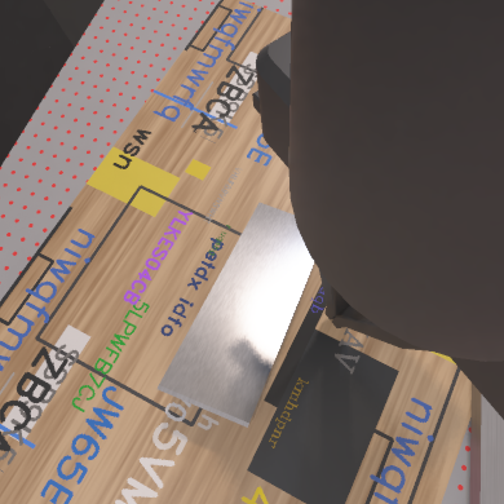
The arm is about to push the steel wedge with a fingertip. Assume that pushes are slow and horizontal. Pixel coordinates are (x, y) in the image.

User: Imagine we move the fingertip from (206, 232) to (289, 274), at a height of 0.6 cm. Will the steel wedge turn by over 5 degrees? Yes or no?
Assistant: Yes
